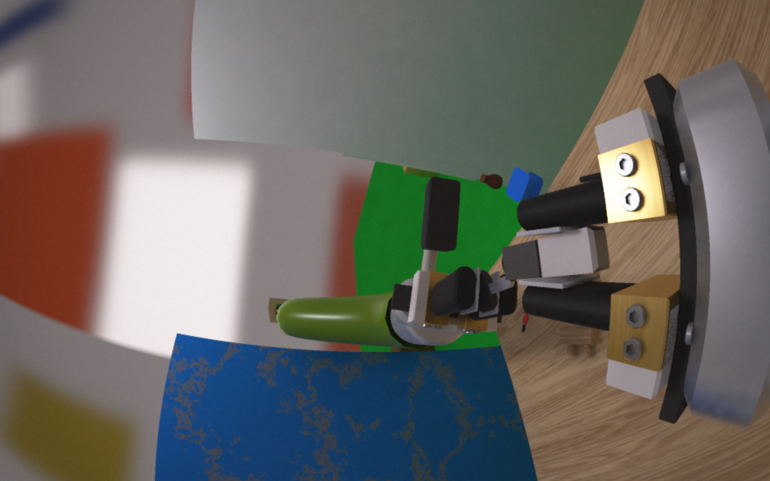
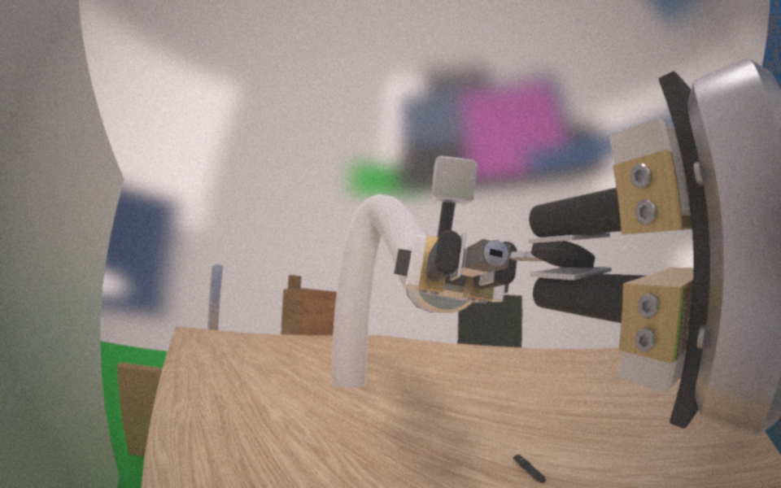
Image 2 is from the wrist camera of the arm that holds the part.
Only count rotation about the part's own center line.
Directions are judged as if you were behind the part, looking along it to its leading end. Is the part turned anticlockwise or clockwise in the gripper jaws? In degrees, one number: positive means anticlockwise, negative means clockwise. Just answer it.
-24
